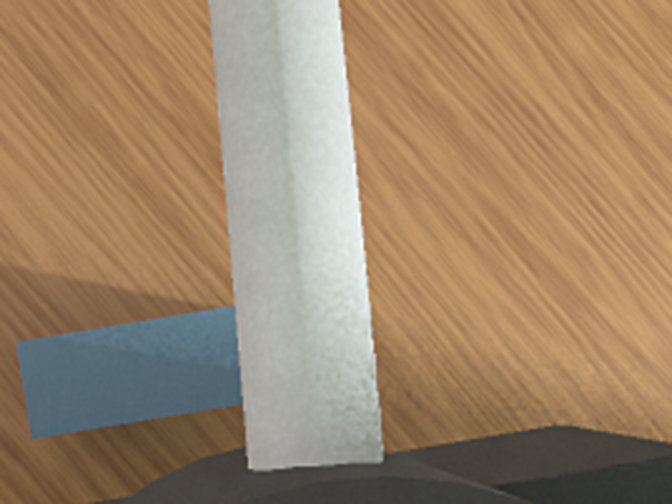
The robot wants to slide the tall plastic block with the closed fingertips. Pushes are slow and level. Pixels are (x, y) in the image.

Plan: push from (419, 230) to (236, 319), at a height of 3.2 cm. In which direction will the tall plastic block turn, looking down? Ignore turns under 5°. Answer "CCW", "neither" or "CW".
neither
